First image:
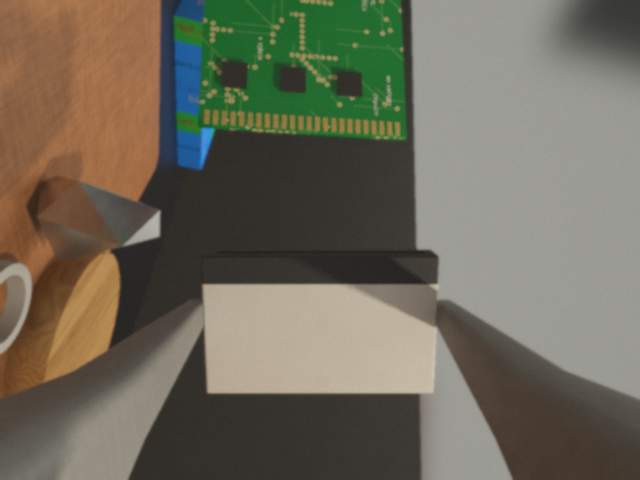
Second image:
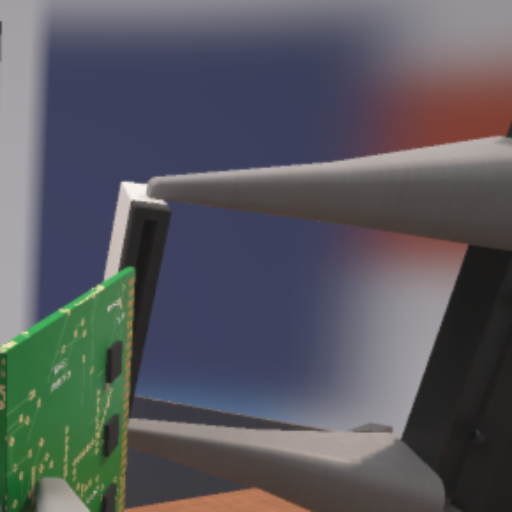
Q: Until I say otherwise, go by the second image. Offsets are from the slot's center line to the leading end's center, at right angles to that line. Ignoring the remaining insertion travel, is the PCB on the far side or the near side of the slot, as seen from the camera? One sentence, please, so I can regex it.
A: It is on the far side.
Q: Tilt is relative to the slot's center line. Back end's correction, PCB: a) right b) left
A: a
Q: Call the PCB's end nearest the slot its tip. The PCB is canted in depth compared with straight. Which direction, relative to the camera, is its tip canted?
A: Away from the camera
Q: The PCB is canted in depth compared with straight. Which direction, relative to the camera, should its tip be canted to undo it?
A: Toward the camera
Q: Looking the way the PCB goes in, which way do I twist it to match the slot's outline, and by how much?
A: Clockwise, 8°
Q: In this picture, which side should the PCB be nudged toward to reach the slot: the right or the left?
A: It should be nudged toward the right.
